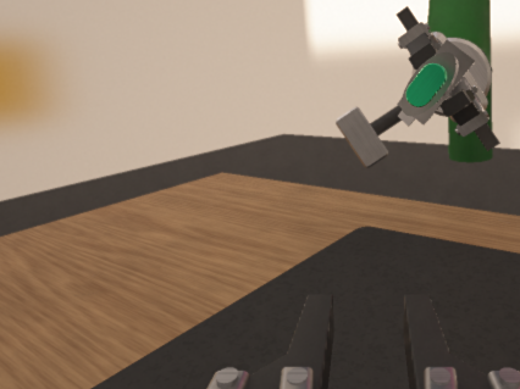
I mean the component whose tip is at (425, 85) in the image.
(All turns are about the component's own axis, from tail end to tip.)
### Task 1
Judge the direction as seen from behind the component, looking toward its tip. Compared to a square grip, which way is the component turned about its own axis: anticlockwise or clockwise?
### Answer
Clockwise
